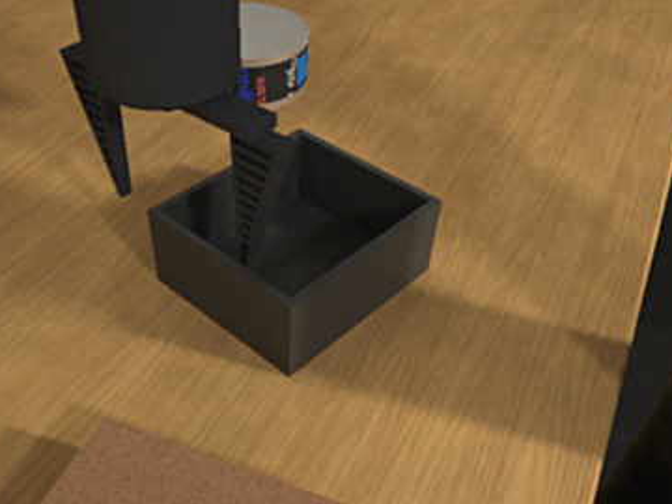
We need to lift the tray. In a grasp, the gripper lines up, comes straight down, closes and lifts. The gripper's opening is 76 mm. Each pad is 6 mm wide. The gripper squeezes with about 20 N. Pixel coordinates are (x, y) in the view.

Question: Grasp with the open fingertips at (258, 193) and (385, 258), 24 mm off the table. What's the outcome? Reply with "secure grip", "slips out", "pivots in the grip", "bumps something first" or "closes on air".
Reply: bumps something first
